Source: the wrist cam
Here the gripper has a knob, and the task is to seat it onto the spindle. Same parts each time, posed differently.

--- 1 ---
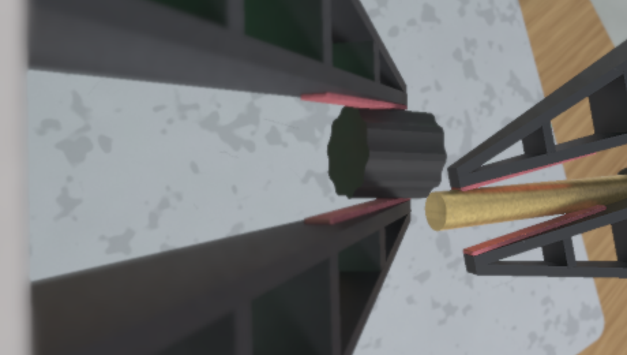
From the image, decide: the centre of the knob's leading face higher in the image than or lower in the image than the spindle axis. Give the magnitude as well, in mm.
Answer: Higher, 12 mm
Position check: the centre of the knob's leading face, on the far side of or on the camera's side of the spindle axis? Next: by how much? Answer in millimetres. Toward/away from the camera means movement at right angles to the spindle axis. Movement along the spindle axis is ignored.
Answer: 0 mm
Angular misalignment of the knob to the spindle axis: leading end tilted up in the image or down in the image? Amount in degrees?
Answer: Down, 4°
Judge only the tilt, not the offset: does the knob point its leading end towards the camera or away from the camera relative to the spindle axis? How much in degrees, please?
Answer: Away, 1°
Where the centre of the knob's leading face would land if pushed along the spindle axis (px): x=430, y=154

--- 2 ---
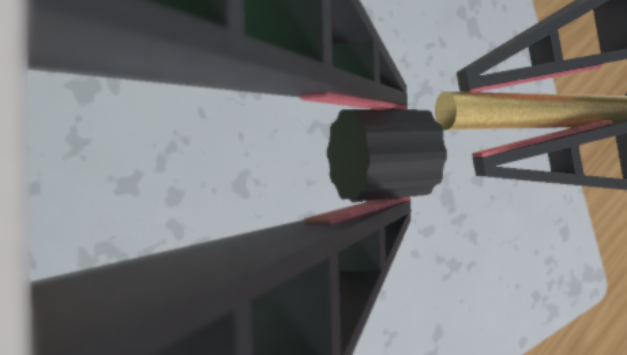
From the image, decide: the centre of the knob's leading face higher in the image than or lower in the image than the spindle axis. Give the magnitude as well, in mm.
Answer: Lower, 9 mm
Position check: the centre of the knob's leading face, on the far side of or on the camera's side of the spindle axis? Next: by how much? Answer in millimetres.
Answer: Far side, 2 mm
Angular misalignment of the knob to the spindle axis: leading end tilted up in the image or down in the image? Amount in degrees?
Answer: 0°
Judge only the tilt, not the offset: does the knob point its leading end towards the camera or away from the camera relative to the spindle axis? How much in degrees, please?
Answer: Away, 1°
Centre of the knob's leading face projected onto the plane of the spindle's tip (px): x=441, y=151

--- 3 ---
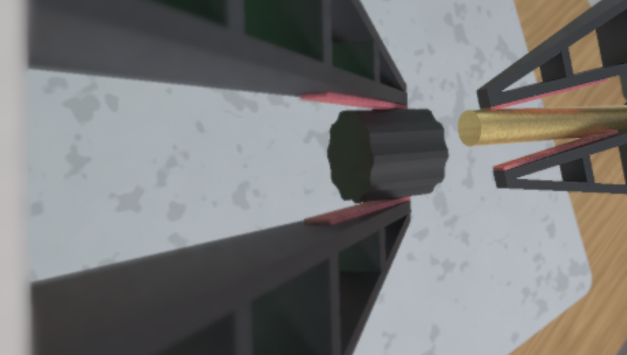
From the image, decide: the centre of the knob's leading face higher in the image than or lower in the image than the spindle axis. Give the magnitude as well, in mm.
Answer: Lower, 4 mm
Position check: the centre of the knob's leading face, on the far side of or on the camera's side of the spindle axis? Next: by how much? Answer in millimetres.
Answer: 0 mm
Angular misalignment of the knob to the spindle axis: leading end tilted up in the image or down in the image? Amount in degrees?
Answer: 0°
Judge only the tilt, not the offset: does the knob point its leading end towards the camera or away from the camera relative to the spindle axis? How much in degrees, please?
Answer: 0°
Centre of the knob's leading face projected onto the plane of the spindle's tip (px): x=470, y=146

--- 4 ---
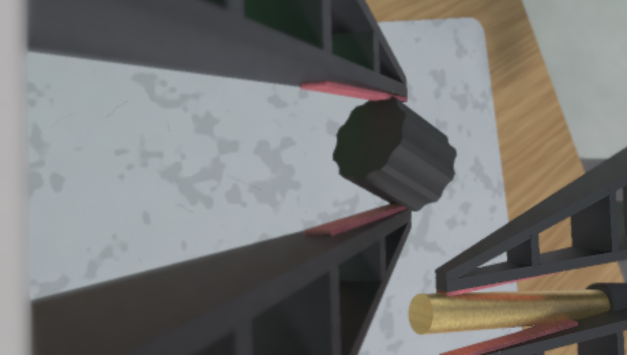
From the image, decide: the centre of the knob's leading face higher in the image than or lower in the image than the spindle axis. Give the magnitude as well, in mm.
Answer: Higher, 29 mm
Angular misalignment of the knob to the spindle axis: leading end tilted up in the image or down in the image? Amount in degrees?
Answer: Down, 15°
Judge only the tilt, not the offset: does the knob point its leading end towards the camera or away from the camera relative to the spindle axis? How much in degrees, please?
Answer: Away, 12°
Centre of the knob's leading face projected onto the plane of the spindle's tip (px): x=434, y=172

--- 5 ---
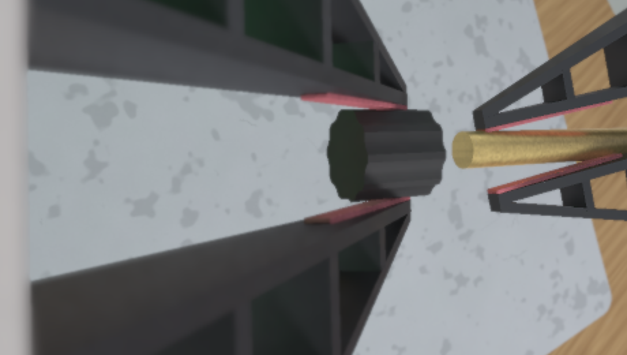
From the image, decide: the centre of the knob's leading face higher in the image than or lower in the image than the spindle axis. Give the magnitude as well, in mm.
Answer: 0 mm
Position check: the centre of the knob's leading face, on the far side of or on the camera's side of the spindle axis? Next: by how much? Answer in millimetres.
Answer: 0 mm
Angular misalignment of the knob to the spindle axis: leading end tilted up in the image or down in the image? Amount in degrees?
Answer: 0°
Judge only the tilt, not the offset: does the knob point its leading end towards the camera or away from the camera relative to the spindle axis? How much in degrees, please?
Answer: 0°
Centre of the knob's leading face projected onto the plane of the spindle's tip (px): x=462, y=150

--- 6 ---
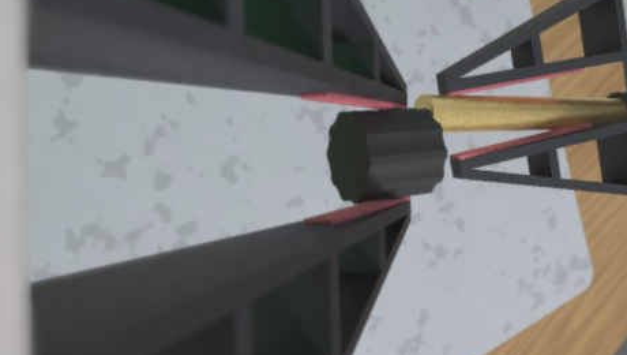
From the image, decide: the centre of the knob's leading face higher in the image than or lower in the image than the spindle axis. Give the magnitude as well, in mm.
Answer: Lower, 8 mm
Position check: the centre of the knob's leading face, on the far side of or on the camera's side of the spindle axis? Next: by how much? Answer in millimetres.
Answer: Camera's side, 1 mm
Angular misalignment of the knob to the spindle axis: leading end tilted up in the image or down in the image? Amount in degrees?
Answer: Up, 3°
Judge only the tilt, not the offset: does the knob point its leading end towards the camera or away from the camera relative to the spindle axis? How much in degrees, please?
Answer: Away, 2°
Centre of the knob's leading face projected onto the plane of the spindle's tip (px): x=427, y=150

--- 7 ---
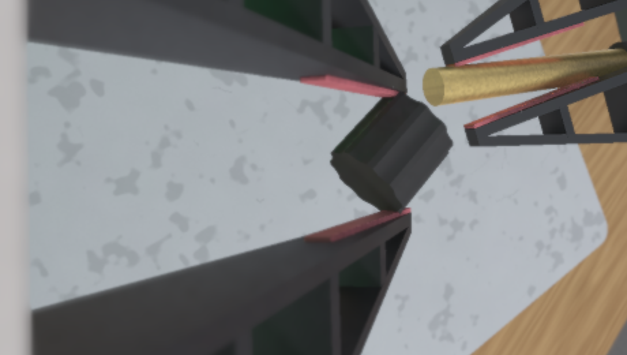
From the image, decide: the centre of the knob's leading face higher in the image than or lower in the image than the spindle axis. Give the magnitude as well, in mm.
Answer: Lower, 7 mm
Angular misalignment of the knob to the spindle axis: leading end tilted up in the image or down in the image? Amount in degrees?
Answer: Up, 35°
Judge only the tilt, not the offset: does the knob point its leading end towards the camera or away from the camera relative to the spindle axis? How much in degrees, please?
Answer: Away, 1°
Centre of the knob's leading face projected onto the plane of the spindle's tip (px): x=438, y=120

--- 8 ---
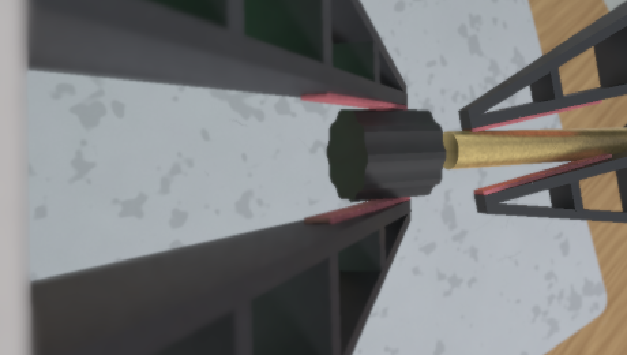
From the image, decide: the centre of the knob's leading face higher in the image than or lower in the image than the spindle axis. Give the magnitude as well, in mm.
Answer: 0 mm
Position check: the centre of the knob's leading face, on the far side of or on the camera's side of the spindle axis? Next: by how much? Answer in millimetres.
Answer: 0 mm
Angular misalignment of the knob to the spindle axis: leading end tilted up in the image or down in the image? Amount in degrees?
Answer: 0°
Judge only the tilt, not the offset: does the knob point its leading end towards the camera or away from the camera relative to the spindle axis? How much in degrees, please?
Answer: 0°
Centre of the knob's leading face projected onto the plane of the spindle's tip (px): x=447, y=150
